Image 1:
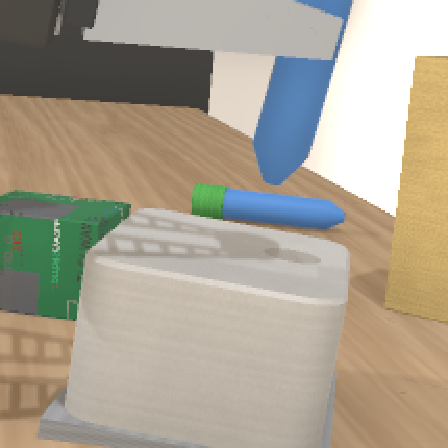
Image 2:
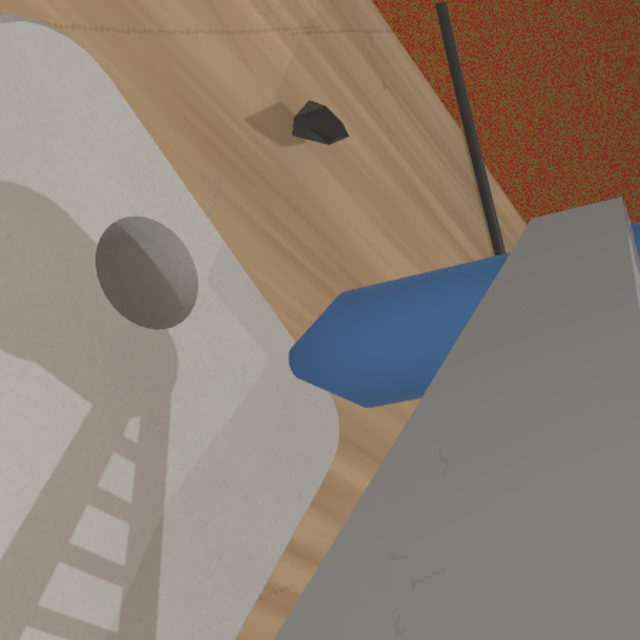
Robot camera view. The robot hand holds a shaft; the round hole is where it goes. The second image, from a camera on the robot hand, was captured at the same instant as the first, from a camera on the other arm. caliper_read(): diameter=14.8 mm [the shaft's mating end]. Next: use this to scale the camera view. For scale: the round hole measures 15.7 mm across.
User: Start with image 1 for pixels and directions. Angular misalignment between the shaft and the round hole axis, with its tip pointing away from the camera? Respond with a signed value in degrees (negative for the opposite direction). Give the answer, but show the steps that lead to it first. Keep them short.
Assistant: If it were straight, the shaft would be seen about 82° from end-on
It's seen about 78° from end-on
Its tail end leans 82 - 78 = 4° towards the camera, so its tip points away from the camera
Final answer: 4

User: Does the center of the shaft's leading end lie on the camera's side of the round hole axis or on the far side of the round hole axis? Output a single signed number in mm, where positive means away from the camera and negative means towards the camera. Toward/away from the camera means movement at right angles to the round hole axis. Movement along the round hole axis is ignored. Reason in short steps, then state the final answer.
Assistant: Image 1: tip at (271, 182), round hole at (292, 255)
Image 2: tip at (299, 362), round hole at (150, 272)
Let g be the gap along the axis, d the offset away from image 1's camera, and s the offset to the right in image 1
s ≈ -8.7 mm
In image 1 it looks 17.5 mm out along the axis: 0.98 g + 0.2 d = 17.5
In image 2 it looks 15.8 mm across the axis (down is positive): -0.93 d - 0.37 s = 15.8
Solving: g = 20.6 mm, d = -13.5 mm
Final answer: -13.5

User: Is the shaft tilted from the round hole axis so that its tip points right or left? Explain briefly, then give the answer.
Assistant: Tip at (271, 182)
30 mm back along its center line: (303, 69)
If it were straight, that would be at (291, 65)
The difference has a component of 11.7 px right
At about 4.0 px/mm, that's 11.7 / 4.0 = 2.9 mm
Its tail end leans asin(2.9 / 30) = 6° that way, so its tip points left
Final answer: left
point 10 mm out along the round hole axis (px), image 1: (298, 220)
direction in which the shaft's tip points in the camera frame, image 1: [-0.26, 0.92, 0.29]
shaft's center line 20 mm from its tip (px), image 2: (443, 331)
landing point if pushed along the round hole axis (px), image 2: (178, 387)
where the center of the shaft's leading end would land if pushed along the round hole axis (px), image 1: (257, 260)
